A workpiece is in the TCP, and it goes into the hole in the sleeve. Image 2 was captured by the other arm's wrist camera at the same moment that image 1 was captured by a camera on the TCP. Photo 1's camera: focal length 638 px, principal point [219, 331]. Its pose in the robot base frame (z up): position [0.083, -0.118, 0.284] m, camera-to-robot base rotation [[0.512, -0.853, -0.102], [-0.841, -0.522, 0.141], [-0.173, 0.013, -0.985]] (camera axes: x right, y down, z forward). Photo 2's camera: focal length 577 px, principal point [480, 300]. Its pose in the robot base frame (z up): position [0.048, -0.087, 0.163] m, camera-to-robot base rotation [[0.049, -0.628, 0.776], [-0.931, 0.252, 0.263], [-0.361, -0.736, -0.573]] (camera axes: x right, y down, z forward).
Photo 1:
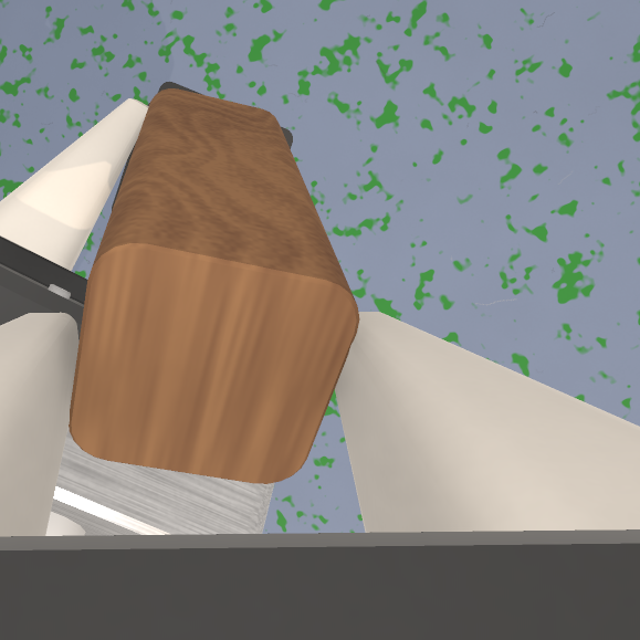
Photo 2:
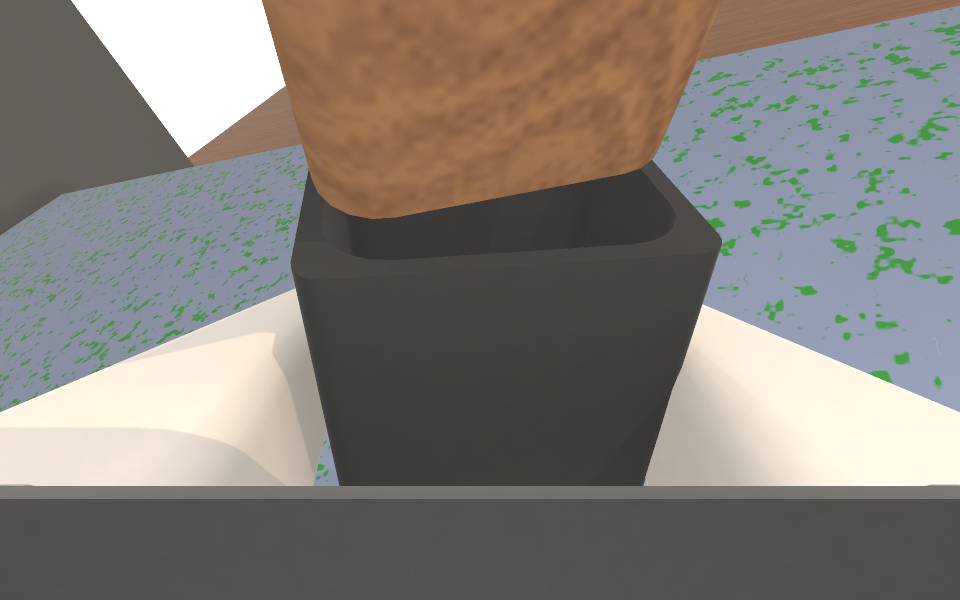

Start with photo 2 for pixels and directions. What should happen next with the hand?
Swing the workpiece's back end 2° to the left and 21° away from the viewer, pivoting on its tip. Roll it 9° clockwise, as seen from its back end. Shift the workpiece 2.2 mm to the right and 1.0 mm toward the viewer. Then guide it straight in.
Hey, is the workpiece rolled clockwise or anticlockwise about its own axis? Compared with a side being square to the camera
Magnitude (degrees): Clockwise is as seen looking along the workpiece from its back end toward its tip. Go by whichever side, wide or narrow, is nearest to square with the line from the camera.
17° anticlockwise
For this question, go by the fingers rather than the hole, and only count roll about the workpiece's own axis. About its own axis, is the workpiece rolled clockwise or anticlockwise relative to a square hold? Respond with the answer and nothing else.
Clockwise
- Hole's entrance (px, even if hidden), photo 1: [207, 175]
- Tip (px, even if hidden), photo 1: [205, 165]
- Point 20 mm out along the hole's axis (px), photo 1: [222, 171]
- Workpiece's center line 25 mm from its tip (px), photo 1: [206, 204]
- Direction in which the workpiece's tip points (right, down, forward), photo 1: [-0.02, -0.51, 0.86]
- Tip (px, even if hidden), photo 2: [462, 76]
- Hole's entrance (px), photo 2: [486, 167]
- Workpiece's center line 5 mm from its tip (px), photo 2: [464, 22]
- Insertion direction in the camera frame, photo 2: [-0.02, 0.79, 0.61]
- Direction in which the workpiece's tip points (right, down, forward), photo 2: [-0.06, 0.51, 0.86]
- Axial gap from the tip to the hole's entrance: 7.9 mm
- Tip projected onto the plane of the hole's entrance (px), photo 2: [462, 162]
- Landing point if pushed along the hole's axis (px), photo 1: [200, 167]
